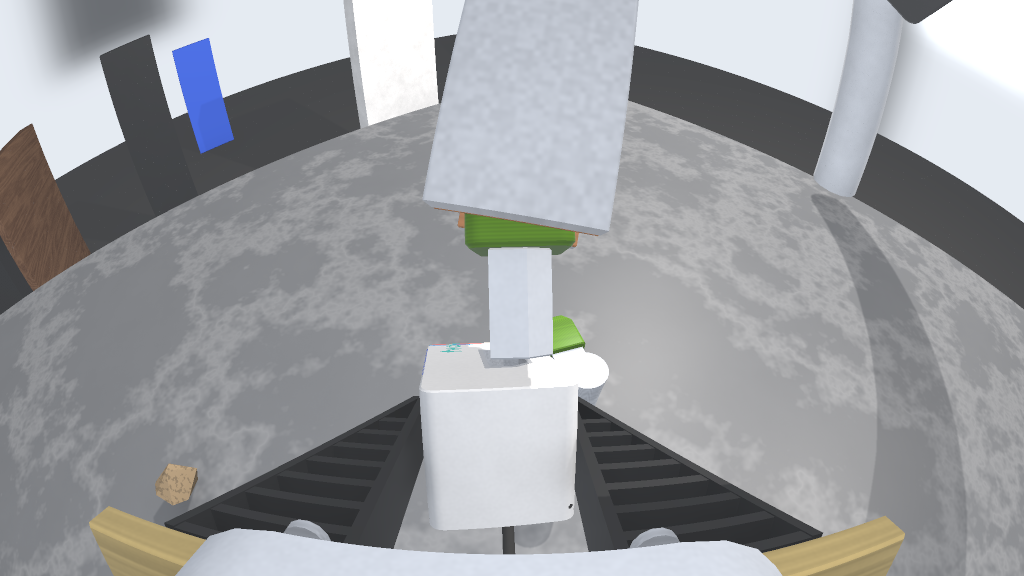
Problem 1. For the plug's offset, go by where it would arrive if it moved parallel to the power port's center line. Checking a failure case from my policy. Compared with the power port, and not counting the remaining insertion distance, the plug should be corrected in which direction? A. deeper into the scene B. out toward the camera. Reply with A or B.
A
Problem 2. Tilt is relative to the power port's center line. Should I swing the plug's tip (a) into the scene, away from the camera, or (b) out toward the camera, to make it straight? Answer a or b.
a
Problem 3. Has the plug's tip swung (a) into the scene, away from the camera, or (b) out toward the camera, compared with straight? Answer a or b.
b
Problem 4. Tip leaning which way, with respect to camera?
Toward the camera.
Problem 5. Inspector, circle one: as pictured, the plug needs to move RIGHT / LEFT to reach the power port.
Left
